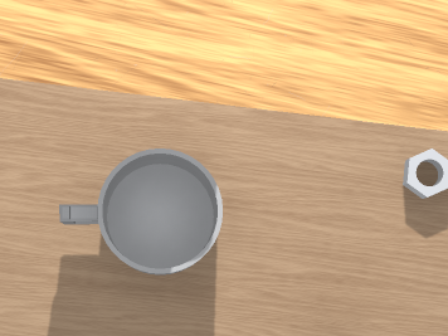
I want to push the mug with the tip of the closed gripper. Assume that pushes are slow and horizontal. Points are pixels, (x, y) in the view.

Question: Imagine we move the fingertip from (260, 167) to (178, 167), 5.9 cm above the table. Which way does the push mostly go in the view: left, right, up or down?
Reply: left

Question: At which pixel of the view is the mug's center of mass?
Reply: (152, 214)

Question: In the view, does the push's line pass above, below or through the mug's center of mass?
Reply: Above it

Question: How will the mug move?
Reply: It slides, and turns counterclockwise by about 20° (seen from above).
